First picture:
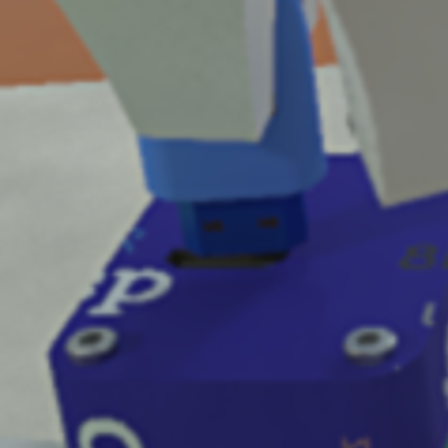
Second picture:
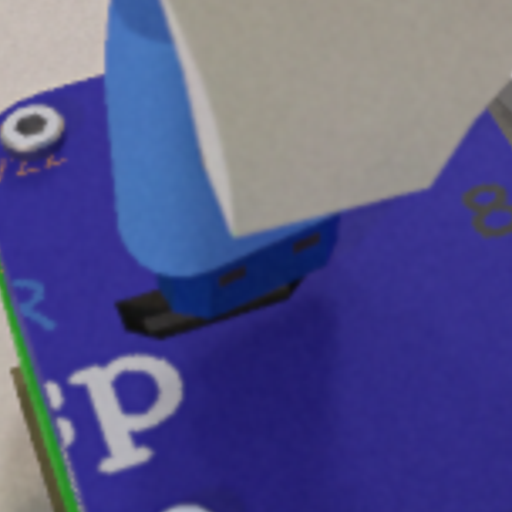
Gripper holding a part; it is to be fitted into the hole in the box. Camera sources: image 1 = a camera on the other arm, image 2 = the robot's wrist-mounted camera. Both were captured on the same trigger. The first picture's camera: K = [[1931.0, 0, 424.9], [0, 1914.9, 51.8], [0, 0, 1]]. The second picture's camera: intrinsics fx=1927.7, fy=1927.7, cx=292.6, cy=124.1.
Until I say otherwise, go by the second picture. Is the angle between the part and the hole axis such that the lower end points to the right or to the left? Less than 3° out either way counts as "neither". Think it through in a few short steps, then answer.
Lower end at (254, 272)
10 mm back along its center line: (254, 188)
If it were straight, that would be at (241, 178)
The difference has a component of 11.0 px to the right
At about 14.09 px/mm, that's 11.0 / 14.09 = 0.8 mm
Its top leans asin(0.8 / 10) = 5° that way, so its lower end points to the left
Final answer: left
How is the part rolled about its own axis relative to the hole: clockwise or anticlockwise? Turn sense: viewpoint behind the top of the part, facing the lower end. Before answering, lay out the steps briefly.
Across its lower end, its midline runs from (171, 310) to (335, 236)
Matched to the hole, that would run from (165, 297) to (342, 248)
So it's rolled about 10° anticlockwise
Final answer: anticlockwise
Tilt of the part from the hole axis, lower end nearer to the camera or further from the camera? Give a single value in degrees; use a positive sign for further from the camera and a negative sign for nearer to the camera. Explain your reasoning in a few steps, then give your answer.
If it were straight, the part would be seen about 43° from end-on
It's seen about 36° from end-on
Its top leans 43 - 36 = 7° nearer to the camera, so its lower end points further from the camera
Final answer: 7
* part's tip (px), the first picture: (246, 244)
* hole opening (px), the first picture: (226, 258)
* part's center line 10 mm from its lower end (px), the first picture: (235, 170)
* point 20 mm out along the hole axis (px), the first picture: (199, 99)
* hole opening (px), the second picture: (215, 296)
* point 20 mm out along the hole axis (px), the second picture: (183, 102)
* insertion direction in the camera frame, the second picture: [0.08, 0.72, 0.68]
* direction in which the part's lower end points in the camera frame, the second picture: [-0.01, 0.65, 0.76]
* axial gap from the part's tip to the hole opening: 2.3 mm
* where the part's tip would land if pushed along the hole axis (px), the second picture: (257, 293)
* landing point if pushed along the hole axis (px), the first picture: (249, 261)
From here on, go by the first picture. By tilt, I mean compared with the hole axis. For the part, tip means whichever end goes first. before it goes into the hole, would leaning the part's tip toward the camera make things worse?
no
